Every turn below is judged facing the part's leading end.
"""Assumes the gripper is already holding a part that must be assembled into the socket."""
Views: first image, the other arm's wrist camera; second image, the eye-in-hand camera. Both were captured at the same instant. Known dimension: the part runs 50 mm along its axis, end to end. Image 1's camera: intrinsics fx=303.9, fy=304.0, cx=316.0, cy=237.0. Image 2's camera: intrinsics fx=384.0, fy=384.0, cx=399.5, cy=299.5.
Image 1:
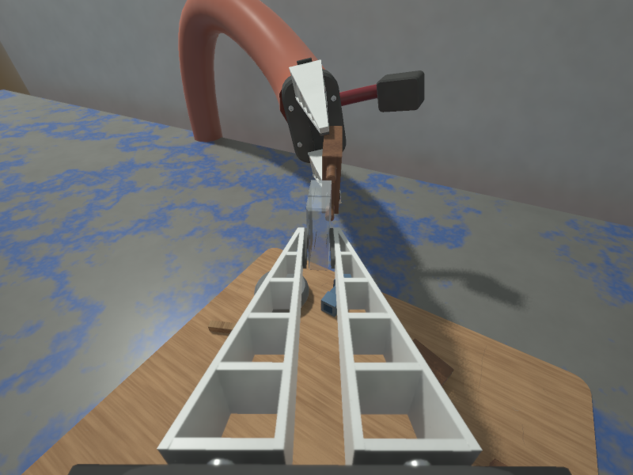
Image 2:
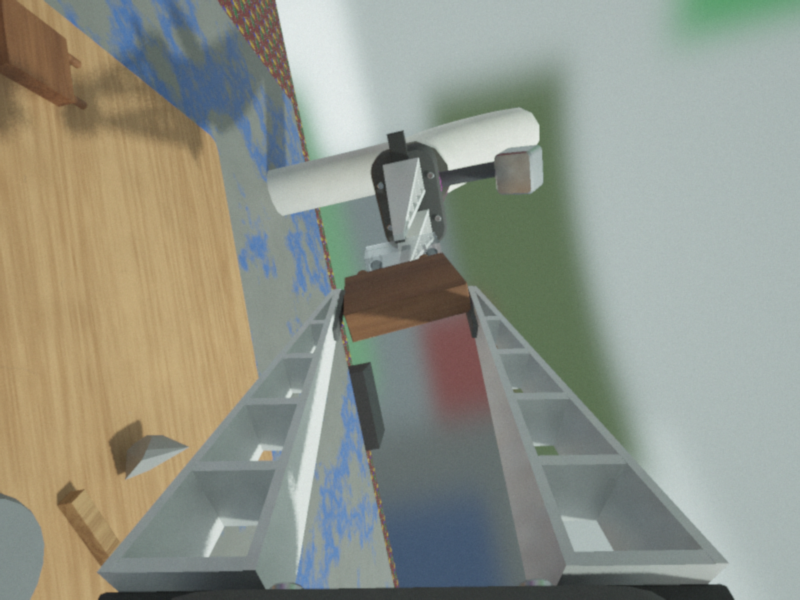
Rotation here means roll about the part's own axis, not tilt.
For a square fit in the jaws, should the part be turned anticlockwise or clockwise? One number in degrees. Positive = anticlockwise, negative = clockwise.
11
